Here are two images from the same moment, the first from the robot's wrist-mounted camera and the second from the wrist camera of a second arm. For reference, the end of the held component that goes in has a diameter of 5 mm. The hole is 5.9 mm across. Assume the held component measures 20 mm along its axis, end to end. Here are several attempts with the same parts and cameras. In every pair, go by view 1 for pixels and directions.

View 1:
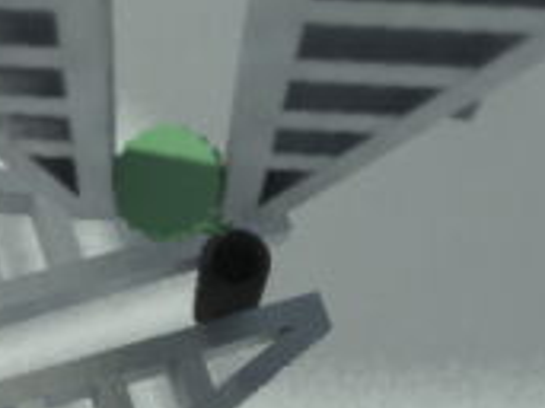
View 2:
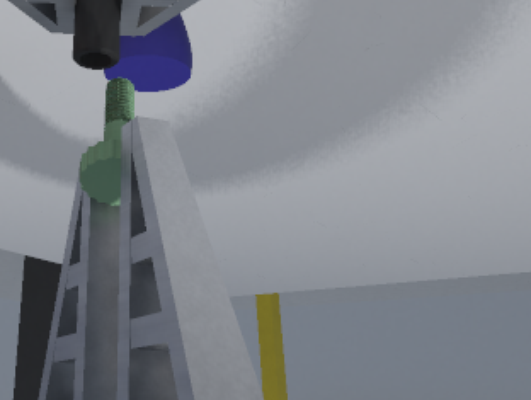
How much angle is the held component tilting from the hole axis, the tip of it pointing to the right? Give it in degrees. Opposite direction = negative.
16
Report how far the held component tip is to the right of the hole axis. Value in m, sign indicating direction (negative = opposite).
-0.0031
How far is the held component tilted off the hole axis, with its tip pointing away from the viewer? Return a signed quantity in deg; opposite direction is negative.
11
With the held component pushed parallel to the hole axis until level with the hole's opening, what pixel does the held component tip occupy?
[214, 230]
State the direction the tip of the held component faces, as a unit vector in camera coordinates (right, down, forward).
[0.37, 0.19, 0.91]

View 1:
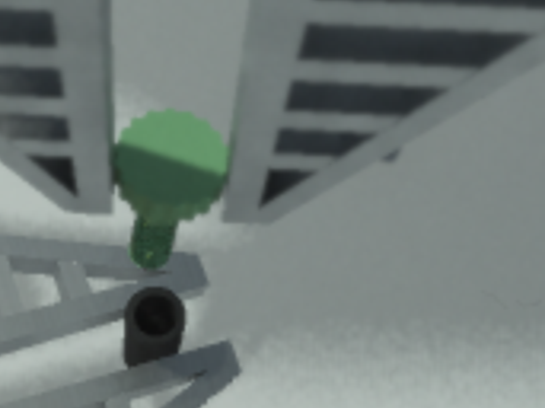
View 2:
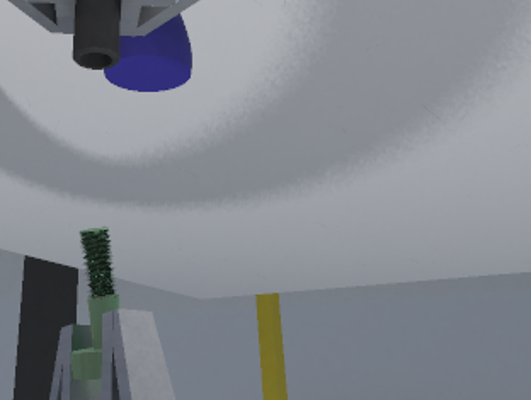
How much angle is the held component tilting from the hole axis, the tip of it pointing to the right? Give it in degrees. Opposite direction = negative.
-5
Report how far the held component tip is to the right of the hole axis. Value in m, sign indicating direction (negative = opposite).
-0.0017
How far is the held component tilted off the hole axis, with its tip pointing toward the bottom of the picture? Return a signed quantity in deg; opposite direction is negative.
12
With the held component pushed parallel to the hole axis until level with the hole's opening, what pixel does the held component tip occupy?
[143, 314]
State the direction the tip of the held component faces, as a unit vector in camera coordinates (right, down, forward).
[-0.06, 0.52, 0.85]

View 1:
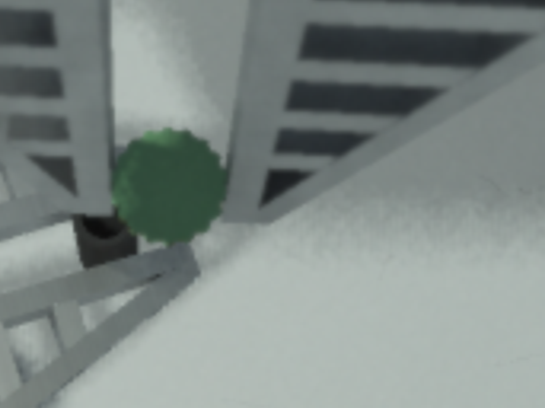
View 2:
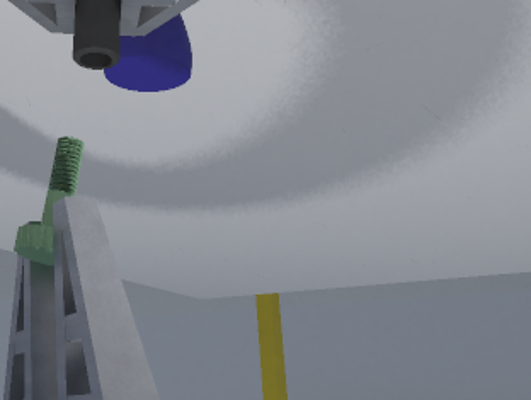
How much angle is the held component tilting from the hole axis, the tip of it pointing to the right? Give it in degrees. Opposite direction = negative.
-1
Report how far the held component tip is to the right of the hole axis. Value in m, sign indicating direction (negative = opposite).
0.0069
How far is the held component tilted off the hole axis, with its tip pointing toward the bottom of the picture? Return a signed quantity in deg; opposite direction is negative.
-7
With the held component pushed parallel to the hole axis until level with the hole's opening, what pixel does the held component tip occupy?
[159, 229]
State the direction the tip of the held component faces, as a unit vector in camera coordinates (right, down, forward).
[0.04, 0.11, 0.99]

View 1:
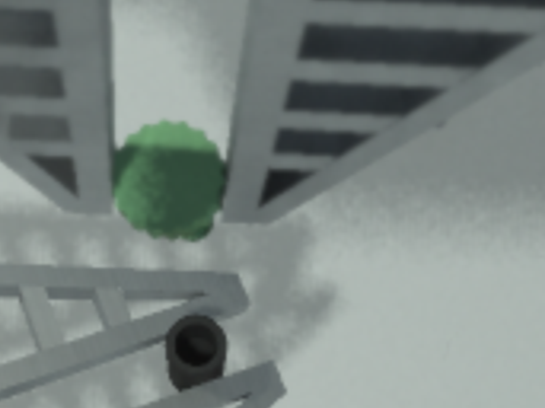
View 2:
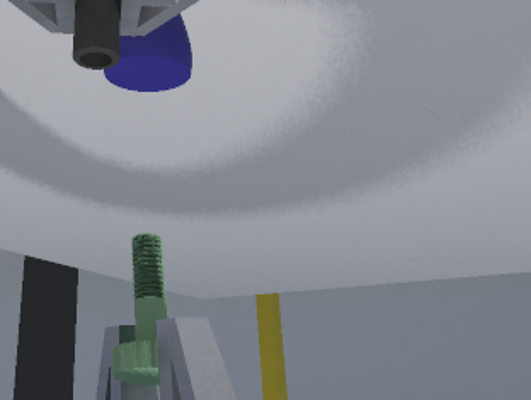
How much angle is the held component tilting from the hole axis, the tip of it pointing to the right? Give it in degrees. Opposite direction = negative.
8
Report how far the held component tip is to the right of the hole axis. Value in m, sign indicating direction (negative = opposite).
-0.0002
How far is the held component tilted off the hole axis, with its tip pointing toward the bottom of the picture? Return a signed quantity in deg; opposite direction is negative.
0
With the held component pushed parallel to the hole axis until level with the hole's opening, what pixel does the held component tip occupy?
[193, 275]
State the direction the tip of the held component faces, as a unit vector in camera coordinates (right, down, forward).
[0.23, 0.25, 0.94]
